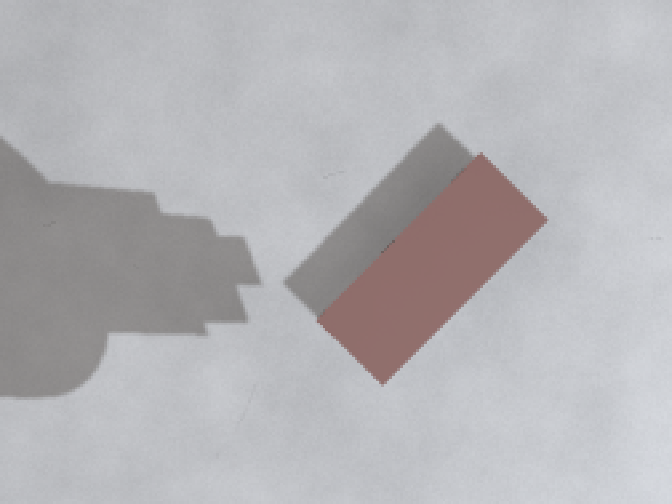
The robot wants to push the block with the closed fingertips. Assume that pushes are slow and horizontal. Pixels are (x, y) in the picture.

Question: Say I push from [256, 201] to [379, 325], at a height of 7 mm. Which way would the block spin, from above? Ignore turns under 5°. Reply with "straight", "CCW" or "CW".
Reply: CCW
